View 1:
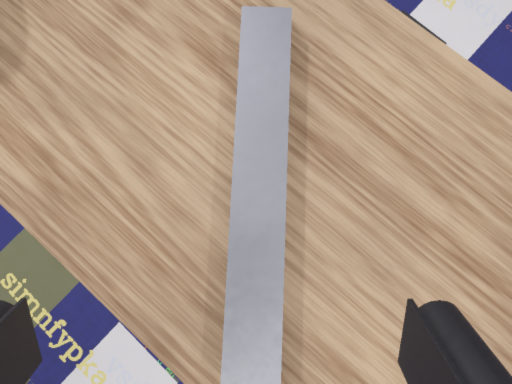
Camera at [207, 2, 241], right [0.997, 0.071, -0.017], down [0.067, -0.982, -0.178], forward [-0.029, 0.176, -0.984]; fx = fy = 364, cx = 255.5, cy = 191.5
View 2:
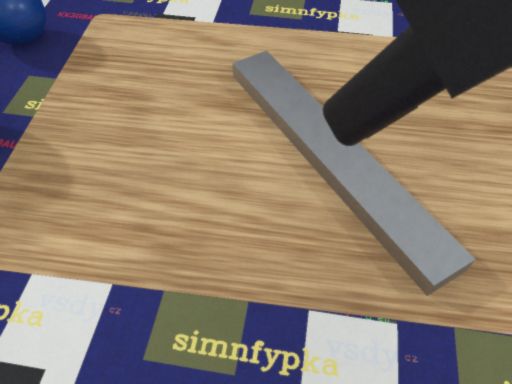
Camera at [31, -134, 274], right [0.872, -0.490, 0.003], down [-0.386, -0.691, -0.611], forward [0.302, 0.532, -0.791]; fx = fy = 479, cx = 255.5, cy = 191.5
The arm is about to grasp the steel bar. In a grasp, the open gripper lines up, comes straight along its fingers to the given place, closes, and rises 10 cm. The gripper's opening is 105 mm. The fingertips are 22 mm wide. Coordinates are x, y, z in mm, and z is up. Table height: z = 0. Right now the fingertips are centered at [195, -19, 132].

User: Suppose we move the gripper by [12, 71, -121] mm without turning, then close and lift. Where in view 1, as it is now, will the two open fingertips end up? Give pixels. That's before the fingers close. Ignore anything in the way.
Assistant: [187, 180] and [350, 180]

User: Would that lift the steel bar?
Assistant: Yes

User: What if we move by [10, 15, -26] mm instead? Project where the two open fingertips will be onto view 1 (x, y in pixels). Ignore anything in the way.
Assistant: [112, 275] and [402, 275]

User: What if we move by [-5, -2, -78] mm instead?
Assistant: [121, 303] and [332, 303]

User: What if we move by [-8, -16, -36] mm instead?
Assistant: [66, 352] and [344, 354]

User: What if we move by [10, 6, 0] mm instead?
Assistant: [71, 310] and [435, 311]

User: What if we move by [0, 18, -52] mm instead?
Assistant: [115, 262] and [357, 262]

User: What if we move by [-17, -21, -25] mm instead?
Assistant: [21, 374] and [324, 375]
